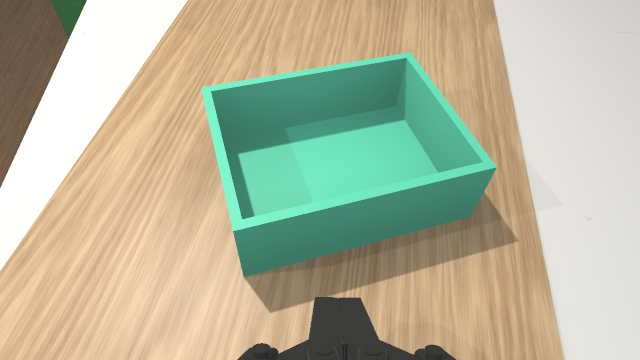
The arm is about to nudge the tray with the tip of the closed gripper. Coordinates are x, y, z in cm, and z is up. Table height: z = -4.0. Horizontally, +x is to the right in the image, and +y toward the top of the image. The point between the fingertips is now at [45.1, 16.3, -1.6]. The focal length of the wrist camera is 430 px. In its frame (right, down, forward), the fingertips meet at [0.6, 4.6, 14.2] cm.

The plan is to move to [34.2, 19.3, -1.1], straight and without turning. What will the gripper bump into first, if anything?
Nothing

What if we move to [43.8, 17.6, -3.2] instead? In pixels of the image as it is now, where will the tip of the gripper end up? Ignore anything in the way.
[298, 302]
